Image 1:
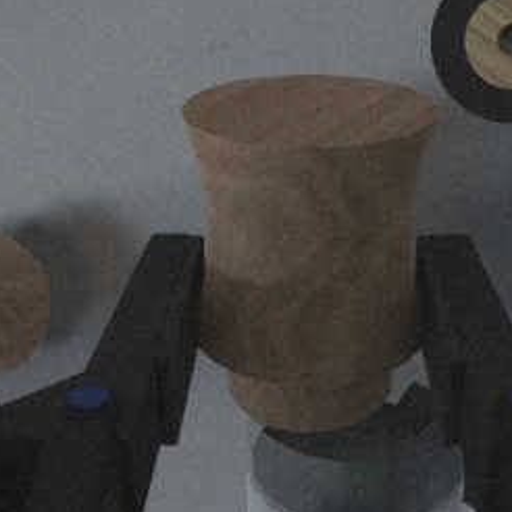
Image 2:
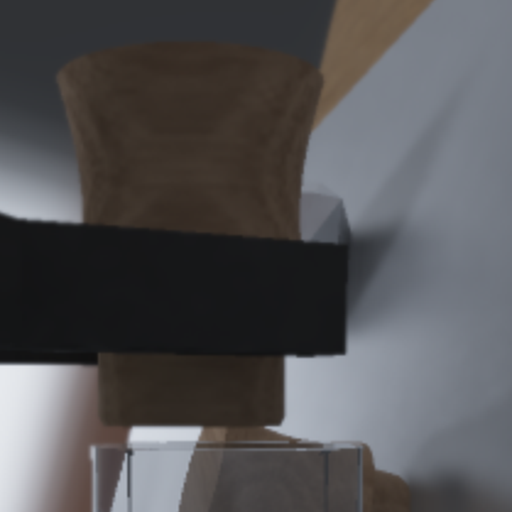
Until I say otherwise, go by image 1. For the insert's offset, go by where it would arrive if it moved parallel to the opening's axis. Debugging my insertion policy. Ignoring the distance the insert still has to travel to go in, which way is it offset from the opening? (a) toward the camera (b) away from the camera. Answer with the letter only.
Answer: a

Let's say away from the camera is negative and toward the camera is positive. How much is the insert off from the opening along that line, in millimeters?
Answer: +2 mm

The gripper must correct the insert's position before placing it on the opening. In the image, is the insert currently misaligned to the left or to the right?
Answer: To the left

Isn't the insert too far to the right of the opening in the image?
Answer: No
